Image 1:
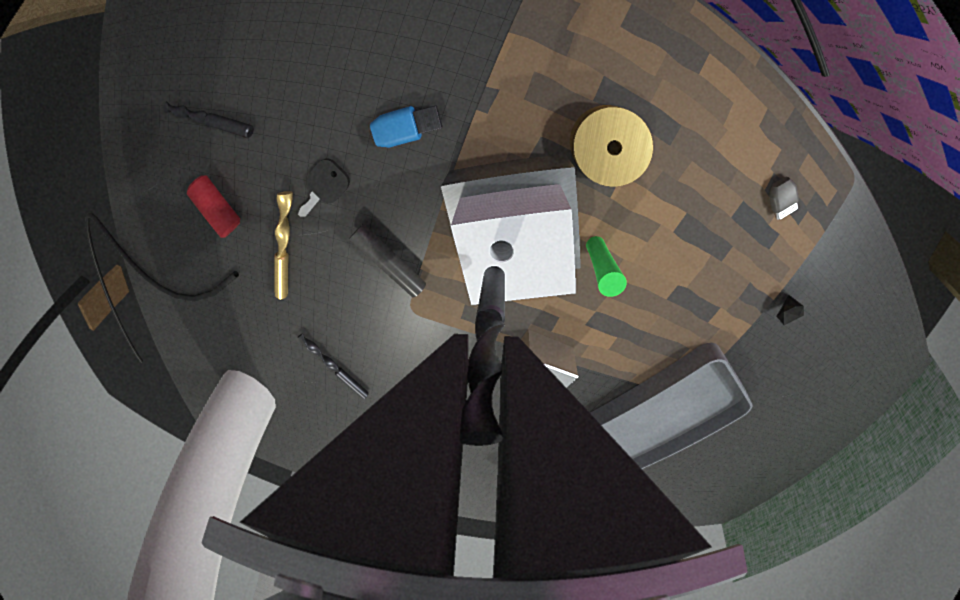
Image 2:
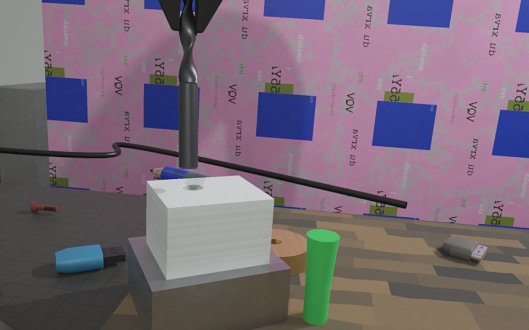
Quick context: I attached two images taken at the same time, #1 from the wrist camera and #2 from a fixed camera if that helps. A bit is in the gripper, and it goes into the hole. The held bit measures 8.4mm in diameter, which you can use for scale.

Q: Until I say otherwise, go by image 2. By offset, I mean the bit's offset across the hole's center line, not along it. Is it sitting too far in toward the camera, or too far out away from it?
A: Too far in toward the camera
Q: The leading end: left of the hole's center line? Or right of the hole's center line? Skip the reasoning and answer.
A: left
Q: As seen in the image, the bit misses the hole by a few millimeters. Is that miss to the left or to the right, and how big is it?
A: To the left, 2 mm
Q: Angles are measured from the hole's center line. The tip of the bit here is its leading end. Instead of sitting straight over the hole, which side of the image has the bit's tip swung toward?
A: Right
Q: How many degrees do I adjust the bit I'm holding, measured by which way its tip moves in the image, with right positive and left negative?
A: -1.8°
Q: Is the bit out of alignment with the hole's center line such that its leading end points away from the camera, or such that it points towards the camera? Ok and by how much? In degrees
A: towards, 13.7 deg
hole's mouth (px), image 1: [501, 251]
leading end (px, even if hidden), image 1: [494, 275]
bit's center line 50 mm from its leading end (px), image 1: [488, 340]
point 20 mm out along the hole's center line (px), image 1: [500, 279]
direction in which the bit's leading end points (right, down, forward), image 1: [0.07, -0.44, 0.89]
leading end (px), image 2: [188, 169]
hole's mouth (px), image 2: [192, 187]
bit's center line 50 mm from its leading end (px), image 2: [188, 55]
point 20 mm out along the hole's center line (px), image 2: [193, 144]
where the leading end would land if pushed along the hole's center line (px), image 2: [187, 190]
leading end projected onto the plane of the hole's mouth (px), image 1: [495, 262]
